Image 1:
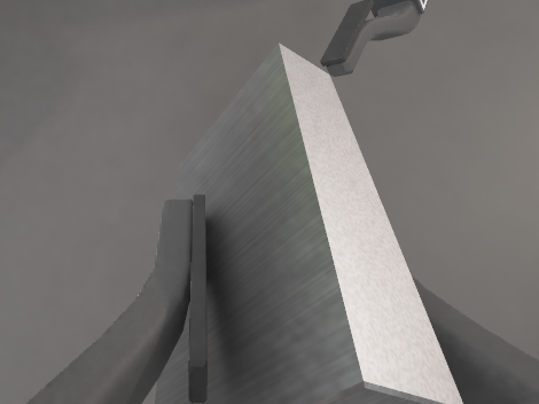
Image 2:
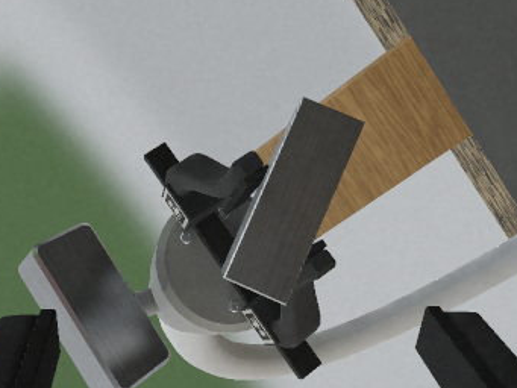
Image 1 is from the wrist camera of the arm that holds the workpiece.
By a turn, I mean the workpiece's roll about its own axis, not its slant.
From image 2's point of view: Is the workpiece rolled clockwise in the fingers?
No
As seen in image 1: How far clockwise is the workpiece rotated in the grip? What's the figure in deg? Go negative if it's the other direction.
31.1
